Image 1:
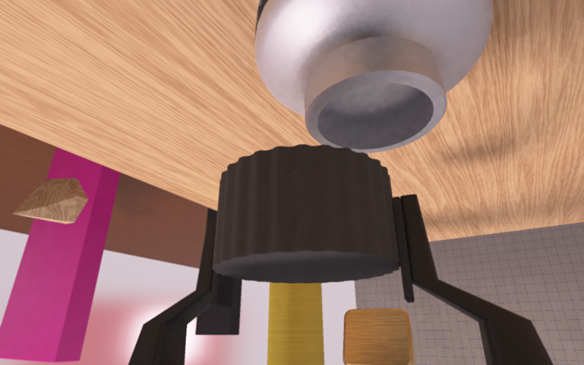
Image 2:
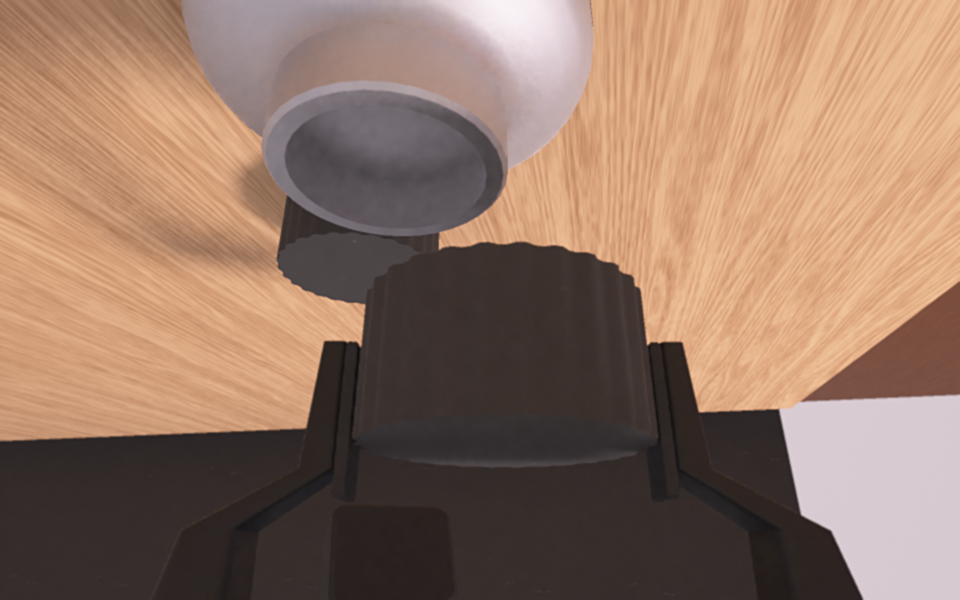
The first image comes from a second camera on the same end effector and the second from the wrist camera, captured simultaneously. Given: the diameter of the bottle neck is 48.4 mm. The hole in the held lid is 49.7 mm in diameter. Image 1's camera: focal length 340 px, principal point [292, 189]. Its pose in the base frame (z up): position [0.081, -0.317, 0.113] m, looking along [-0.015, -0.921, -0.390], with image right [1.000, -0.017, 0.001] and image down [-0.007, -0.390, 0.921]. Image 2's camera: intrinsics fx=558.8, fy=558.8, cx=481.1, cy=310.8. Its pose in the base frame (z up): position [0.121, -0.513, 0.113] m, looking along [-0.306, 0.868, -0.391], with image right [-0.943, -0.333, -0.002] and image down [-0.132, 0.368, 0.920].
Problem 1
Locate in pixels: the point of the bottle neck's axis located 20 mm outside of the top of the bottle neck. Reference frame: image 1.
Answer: [379, 172]
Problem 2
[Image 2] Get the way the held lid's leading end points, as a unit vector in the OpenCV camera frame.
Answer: [0.01, -0.92, 0.39]
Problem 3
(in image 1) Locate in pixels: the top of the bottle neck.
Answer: [373, 121]
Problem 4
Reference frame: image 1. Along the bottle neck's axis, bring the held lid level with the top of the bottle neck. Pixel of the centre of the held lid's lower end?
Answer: [303, 120]
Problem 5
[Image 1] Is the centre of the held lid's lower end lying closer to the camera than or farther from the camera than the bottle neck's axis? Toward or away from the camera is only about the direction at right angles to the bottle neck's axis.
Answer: closer
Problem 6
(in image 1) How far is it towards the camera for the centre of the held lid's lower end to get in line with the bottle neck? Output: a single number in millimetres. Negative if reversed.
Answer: -4.3
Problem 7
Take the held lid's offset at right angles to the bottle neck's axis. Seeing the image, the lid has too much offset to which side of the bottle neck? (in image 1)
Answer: The left
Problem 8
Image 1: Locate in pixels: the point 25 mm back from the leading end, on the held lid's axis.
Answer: [306, 264]
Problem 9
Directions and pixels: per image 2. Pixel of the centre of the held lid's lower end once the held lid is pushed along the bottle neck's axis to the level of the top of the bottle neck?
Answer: [501, 202]
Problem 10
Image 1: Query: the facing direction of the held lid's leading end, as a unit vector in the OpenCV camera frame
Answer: [-0.01, -0.92, 0.39]
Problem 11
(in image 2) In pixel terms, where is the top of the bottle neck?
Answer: [387, 176]
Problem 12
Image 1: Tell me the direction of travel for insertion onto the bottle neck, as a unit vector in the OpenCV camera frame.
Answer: [0.00, -0.92, 0.39]
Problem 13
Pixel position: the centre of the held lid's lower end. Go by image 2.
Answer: [502, 309]
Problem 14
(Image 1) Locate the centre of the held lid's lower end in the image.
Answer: [304, 186]
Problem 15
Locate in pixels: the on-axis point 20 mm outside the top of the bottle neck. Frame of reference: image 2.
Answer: [380, 264]
